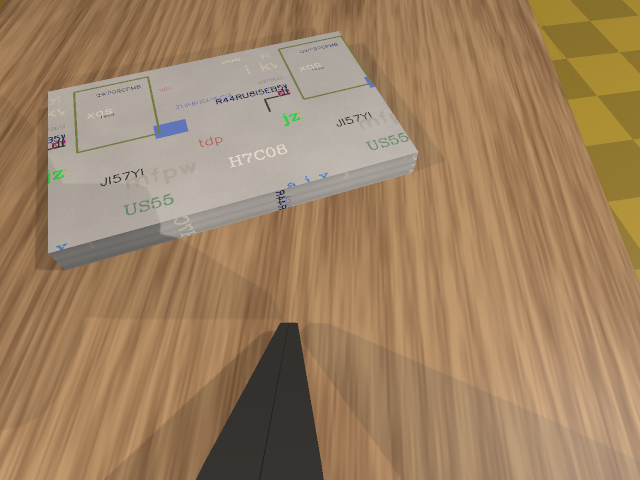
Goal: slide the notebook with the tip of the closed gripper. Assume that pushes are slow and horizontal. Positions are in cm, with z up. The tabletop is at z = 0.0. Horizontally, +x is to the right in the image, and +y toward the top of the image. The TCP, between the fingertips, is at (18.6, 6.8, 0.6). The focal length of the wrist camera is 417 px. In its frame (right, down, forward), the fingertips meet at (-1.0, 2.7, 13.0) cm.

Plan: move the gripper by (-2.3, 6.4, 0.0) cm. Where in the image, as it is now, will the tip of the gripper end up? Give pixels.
(236, 173)

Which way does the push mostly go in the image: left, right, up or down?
up

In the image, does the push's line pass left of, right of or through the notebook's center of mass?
Through it

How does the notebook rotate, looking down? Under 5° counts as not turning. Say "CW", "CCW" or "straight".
straight
